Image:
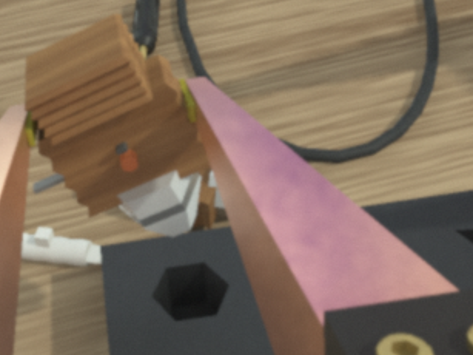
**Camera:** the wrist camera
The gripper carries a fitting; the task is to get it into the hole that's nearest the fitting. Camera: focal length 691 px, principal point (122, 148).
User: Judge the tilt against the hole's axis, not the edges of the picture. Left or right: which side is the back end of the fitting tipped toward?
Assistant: Left
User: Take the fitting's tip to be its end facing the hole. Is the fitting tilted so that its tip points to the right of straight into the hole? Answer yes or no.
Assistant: yes
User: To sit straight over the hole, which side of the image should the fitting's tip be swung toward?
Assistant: Left
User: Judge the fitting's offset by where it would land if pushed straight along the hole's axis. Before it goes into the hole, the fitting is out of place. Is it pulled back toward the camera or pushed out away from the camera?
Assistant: Pulled back
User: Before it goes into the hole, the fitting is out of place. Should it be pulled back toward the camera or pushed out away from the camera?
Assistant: Pushed out
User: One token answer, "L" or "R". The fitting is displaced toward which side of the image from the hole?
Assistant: L
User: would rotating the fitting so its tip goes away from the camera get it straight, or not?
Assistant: no
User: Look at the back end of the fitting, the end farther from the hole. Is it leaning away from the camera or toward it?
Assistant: Toward it
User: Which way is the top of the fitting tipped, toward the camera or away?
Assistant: toward
